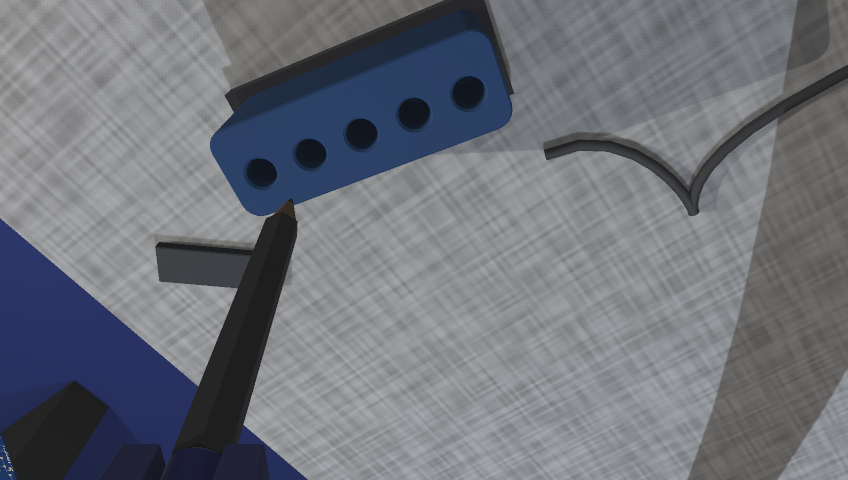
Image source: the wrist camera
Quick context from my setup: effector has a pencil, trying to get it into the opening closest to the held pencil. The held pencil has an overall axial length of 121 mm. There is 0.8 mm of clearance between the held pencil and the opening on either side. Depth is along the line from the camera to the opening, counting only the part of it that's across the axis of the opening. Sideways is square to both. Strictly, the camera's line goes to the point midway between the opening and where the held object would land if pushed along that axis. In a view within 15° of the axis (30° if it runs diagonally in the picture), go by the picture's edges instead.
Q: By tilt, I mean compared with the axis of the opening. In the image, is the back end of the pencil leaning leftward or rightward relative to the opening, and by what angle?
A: Rightward, 3°
